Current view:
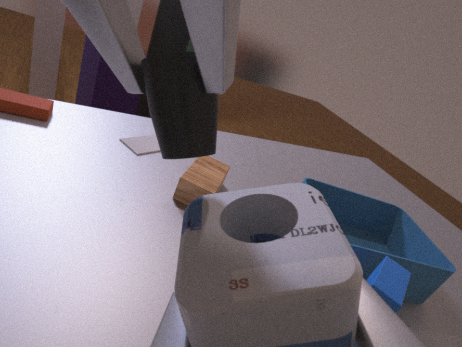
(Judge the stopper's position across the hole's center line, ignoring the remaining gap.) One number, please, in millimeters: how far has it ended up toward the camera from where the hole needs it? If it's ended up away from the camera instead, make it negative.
-19.4 mm

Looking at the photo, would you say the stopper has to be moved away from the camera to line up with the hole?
No

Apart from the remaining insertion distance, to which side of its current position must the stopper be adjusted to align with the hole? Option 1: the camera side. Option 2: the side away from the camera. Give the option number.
1

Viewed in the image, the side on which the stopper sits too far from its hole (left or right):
Left

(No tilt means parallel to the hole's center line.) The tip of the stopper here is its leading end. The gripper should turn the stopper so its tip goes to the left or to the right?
So the tip goes to the right.

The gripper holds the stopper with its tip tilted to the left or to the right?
The tip is tilted to the left.

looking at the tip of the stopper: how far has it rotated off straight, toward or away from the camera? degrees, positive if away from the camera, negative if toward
-21°

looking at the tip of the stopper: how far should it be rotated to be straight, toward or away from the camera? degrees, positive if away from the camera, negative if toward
+21°
